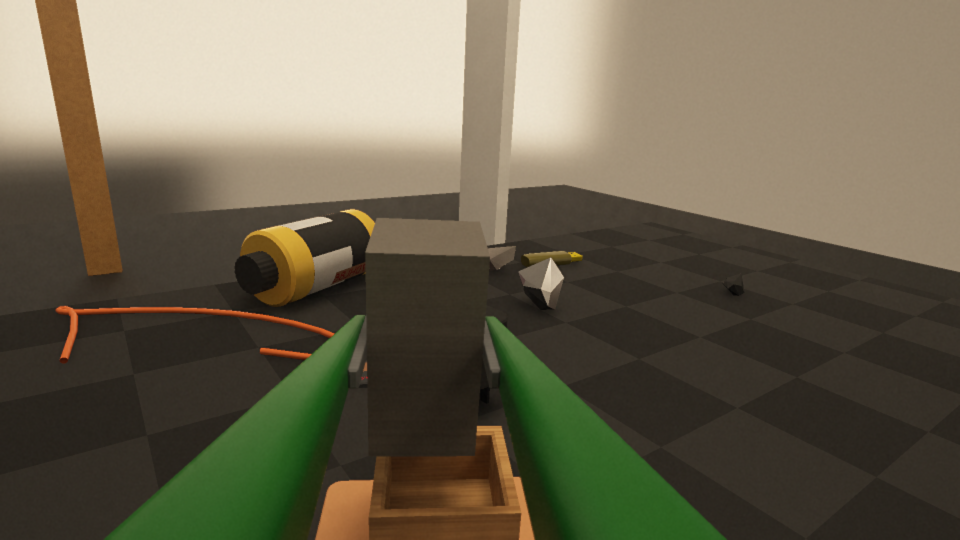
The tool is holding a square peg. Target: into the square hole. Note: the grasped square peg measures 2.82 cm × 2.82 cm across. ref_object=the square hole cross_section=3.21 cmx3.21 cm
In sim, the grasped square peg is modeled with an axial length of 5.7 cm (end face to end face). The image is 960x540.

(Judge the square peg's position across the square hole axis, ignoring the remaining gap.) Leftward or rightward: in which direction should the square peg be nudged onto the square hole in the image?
Rightward
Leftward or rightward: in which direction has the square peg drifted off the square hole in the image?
Leftward
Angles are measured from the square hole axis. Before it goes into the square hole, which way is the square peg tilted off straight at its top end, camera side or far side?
Camera side
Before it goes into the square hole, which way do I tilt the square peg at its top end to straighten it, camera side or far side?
Far side
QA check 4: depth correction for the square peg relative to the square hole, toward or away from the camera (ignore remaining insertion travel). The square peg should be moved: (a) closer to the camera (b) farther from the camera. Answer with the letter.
a
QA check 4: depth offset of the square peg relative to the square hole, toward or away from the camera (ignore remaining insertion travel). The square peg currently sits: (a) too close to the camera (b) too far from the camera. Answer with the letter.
b
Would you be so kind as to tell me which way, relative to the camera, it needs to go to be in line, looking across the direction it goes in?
Toward the camera
